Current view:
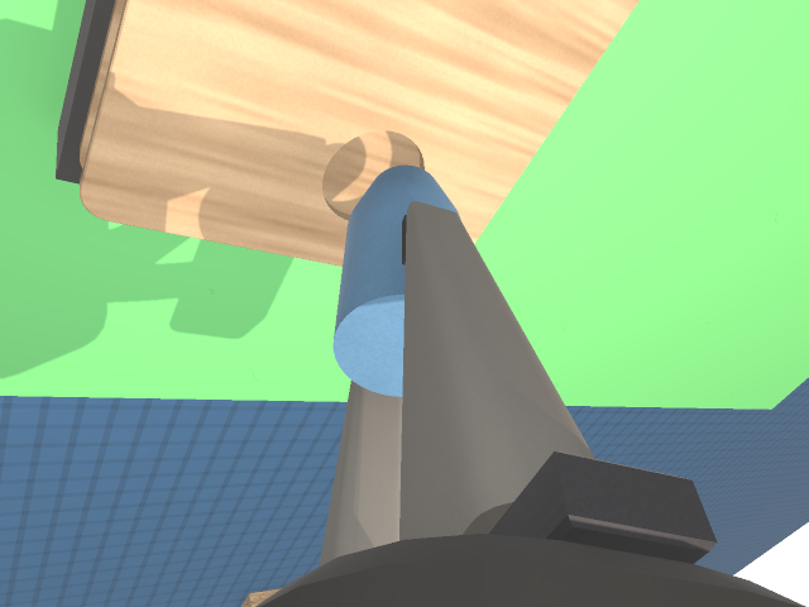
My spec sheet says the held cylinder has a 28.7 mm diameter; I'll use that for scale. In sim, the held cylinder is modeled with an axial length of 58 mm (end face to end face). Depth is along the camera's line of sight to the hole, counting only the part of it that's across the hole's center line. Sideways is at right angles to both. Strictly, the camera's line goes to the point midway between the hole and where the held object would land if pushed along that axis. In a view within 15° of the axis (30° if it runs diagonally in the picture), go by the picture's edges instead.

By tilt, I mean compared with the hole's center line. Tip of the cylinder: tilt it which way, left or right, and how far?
16° to the left
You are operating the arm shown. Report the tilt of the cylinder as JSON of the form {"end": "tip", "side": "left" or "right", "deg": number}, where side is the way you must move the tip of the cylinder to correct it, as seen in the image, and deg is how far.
{"end": "tip", "side": "left", "deg": 16}
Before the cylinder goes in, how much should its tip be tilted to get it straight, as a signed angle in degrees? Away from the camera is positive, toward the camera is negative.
-13°
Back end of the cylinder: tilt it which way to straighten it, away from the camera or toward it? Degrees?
Away from the camera, 13°
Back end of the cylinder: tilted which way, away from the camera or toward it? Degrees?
Toward the camera, 13°
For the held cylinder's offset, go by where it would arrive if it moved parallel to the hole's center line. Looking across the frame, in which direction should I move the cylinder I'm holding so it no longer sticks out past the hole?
To the left.
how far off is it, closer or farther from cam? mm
closer, 2.3 mm
